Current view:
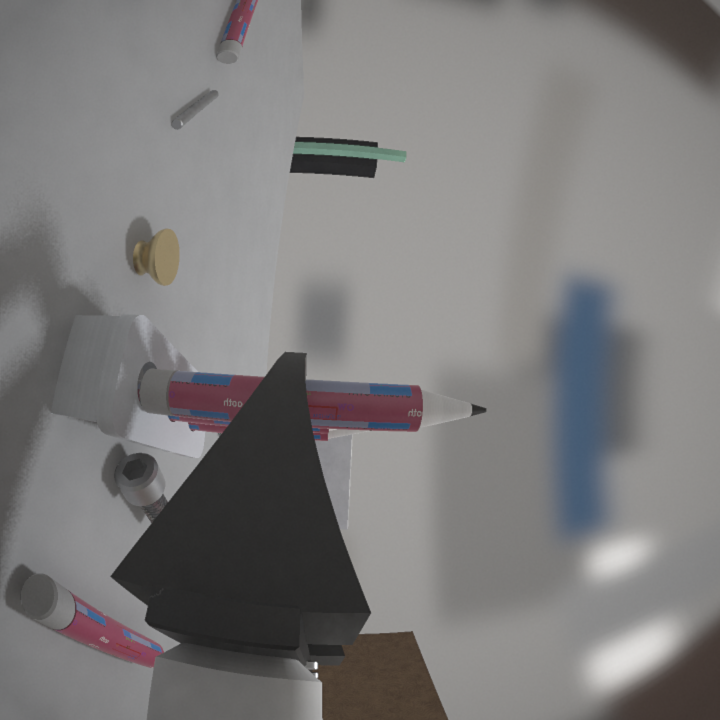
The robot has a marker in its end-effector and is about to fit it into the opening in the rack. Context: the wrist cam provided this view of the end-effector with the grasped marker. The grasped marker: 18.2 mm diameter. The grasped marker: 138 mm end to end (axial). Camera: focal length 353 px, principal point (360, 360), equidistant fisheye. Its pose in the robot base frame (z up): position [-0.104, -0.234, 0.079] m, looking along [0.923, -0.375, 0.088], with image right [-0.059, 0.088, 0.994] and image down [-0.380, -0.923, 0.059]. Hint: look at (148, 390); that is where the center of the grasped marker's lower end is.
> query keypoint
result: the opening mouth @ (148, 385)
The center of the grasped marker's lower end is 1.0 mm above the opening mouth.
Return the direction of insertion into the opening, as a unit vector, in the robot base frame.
[0.00, 0.00, -1.00]

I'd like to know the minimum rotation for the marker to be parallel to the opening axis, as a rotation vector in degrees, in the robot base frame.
[0, 0, 0]

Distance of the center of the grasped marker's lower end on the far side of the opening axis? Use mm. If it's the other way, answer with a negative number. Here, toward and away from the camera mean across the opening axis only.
-1.6

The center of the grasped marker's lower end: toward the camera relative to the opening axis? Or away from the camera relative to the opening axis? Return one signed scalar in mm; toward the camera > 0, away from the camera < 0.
1.6

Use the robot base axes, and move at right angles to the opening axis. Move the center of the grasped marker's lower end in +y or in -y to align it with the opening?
+y

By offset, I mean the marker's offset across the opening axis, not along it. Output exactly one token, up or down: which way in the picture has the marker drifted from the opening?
down
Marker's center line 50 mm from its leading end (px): (265, 400)
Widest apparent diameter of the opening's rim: 48 px
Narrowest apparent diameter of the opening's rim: 22 px
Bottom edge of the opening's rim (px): (147, 409)
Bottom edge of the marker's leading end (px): (147, 410)
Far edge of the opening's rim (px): (159, 386)
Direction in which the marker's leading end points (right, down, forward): [-0.99, -0.06, -0.09]
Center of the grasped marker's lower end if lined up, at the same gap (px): (150, 385)
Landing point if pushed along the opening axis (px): (146, 390)
